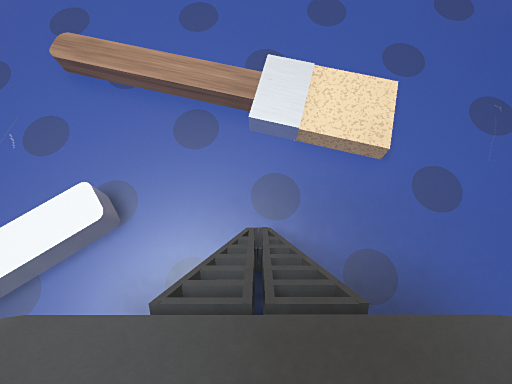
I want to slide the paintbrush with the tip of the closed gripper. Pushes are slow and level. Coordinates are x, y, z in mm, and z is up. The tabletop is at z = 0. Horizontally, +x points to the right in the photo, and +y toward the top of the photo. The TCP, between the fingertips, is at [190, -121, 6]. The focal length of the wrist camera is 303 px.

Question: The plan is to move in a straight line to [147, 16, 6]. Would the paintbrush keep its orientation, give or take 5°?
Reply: No
